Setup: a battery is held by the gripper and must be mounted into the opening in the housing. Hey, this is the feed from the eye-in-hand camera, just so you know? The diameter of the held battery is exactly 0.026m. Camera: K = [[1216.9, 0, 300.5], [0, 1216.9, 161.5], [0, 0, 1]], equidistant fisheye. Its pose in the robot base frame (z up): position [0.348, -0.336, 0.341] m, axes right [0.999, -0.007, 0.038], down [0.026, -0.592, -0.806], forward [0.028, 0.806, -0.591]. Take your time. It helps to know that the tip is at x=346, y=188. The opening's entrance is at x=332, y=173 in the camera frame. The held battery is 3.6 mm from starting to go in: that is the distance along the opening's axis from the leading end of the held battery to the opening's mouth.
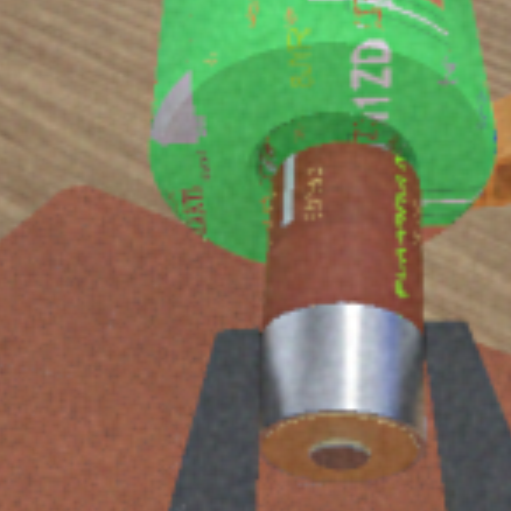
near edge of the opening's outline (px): x=328, y=118
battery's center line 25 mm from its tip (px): x=343, y=310
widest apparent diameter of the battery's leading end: 149 px
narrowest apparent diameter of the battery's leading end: 91 px
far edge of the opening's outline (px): x=335, y=223
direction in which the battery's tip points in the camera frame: [0.04, -0.78, 0.63]
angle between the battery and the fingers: 23.6°
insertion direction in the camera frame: [-0.02, -0.72, 0.69]
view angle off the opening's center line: 46.7°
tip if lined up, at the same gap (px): x=332, y=188
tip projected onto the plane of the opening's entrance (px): x=345, y=173
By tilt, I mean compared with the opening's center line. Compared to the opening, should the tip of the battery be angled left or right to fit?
Left.
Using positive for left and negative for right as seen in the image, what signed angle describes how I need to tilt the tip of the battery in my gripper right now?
3.6°
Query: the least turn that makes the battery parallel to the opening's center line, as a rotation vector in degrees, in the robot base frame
[-5, -1, 3]
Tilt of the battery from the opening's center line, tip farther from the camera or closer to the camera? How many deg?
4.9° closer
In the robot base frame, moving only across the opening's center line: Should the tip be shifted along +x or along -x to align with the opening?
-x
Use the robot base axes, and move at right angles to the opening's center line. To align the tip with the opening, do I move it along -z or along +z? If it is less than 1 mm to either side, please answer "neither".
neither
